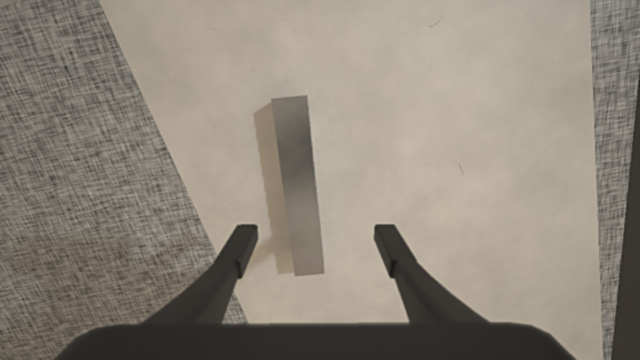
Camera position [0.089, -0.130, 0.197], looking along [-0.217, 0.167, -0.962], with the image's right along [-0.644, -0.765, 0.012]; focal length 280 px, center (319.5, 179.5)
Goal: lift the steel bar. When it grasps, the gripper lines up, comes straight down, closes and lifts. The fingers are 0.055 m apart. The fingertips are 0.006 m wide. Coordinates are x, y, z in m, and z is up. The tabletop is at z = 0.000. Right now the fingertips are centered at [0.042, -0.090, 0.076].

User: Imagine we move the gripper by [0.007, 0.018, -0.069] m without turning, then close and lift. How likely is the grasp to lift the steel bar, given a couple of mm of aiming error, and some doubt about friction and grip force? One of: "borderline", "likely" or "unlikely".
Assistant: likely

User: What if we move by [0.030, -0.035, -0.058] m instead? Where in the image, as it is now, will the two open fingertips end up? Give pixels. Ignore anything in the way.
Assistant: [284, 124] and [371, 124]

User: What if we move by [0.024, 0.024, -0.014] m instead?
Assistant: [198, 215] and [304, 215]

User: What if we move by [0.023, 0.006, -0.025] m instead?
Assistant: [230, 189] and [330, 189]

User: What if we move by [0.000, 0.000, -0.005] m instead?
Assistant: [260, 227] and [371, 227]

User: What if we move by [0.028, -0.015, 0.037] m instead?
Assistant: [211, 196] and [382, 196]

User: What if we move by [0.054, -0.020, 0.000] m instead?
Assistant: [203, 114] and [334, 115]
